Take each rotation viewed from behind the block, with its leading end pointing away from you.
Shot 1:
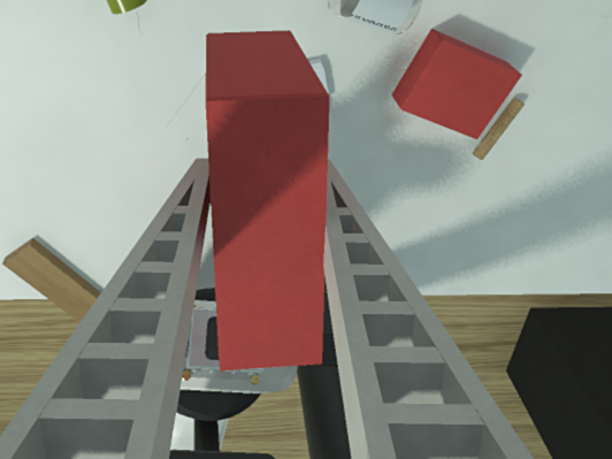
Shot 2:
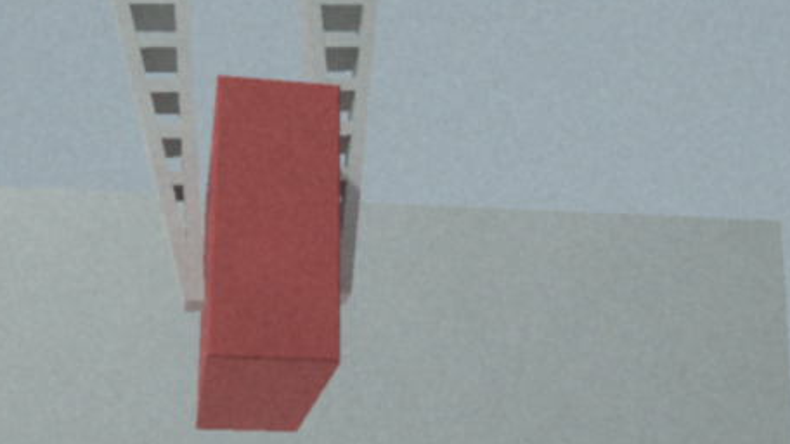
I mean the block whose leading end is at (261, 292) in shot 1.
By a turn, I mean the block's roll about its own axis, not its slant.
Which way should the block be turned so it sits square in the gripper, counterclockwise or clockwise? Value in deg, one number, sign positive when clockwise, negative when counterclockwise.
+5
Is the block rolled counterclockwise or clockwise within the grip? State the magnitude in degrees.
counterclockwise, 5°
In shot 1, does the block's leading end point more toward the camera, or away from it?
away
